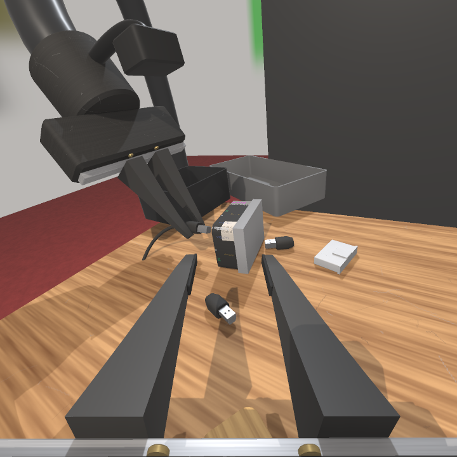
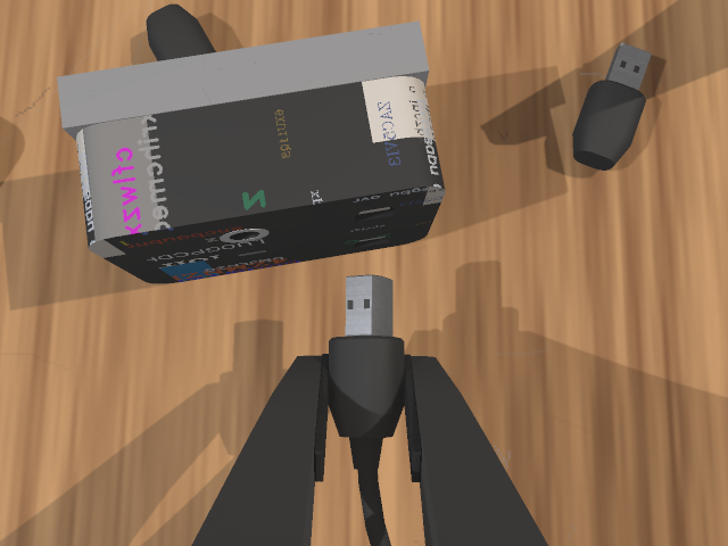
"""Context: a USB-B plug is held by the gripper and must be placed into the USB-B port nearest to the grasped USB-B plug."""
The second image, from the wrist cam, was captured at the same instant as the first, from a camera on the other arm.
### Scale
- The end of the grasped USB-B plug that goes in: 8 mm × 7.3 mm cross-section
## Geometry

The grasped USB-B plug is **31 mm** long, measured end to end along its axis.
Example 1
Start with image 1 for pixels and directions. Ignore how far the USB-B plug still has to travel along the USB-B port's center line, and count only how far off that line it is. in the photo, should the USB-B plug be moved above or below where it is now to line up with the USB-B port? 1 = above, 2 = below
2
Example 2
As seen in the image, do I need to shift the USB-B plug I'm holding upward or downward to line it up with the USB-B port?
downward
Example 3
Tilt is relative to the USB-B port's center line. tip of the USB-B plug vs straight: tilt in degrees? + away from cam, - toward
-8.9°
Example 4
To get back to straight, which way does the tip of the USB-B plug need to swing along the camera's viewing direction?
Away from the camera
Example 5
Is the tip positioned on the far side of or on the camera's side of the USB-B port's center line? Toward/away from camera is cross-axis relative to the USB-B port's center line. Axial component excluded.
far side
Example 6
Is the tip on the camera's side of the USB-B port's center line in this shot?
no
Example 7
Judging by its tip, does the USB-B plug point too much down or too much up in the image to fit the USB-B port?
down
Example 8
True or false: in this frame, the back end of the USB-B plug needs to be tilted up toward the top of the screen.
False
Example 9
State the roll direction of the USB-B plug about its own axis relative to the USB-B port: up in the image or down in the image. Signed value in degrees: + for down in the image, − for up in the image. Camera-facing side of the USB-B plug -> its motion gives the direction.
-26.7
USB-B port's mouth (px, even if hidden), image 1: [218, 233]
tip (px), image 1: [208, 229]
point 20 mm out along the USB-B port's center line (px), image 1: [201, 231]
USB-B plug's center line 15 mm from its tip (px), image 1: [197, 227]
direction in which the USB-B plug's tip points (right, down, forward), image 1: [0.85, 0.14, -0.51]
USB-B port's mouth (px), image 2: [375, 214]
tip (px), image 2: [366, 277]
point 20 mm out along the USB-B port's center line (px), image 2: [392, 310]
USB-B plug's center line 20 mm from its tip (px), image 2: [366, 379]
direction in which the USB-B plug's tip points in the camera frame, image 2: [0.01, -0.99, 0.17]
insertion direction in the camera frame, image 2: [-0.17, -0.97, 0.17]
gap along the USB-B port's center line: 12.8 mm
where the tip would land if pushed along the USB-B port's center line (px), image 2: [356, 216]
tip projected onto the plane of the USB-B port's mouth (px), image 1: [219, 230]
